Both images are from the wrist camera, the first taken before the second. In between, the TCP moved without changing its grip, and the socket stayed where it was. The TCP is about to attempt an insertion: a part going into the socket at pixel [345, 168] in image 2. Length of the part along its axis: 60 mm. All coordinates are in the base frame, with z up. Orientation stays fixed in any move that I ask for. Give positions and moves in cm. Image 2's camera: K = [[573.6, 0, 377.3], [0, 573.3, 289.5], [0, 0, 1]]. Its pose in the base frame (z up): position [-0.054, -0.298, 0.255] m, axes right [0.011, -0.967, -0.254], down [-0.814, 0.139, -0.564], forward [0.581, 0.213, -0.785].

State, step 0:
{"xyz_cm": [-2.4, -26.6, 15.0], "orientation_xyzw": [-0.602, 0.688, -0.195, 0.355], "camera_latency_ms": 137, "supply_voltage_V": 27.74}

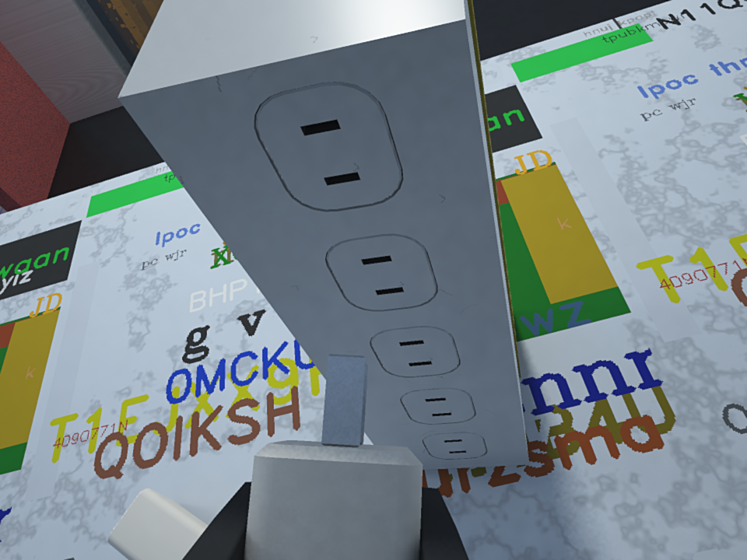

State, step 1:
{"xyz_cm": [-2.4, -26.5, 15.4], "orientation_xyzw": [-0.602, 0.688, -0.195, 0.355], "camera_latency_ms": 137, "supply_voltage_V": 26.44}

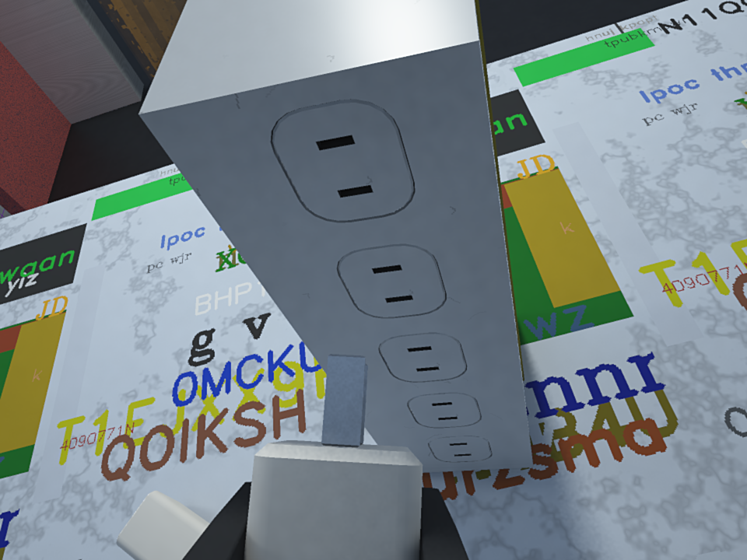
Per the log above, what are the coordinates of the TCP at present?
[-2.4, -26.5, 15.4]
